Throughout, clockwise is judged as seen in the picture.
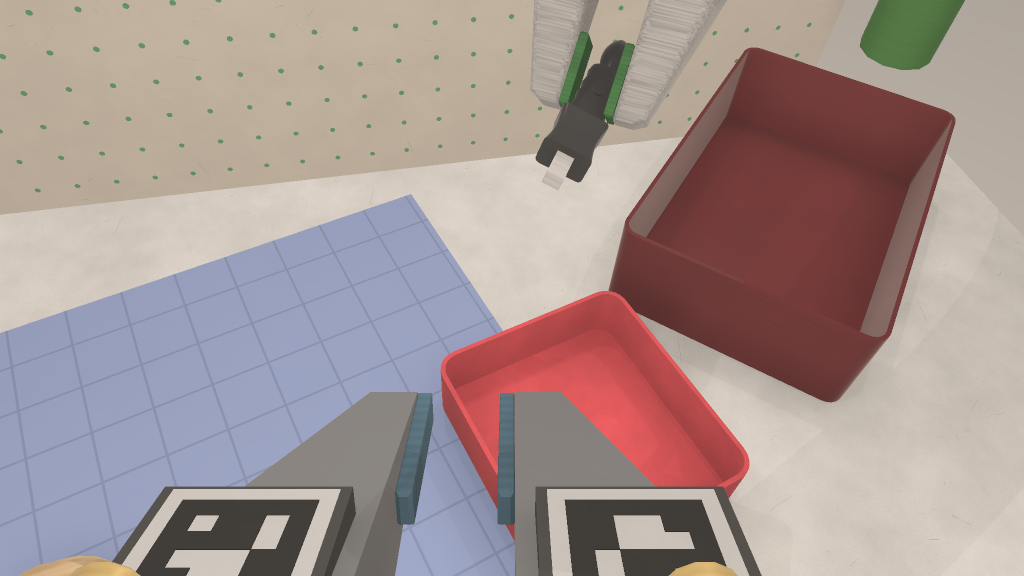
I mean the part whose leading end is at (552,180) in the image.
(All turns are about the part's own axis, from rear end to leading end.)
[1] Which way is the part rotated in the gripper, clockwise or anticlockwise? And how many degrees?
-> 16 degrees clockwise
